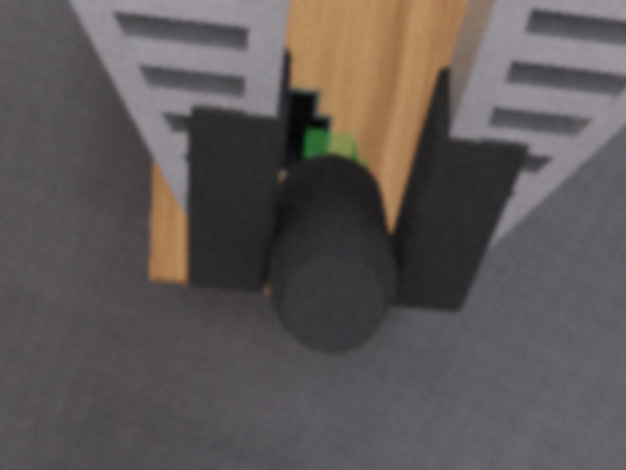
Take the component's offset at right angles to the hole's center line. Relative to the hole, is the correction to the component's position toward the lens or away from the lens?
Toward the lens

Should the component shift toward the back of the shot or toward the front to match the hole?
Toward the front

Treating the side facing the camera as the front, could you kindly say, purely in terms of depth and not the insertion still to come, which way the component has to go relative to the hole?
Toward the front

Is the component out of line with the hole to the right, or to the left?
right
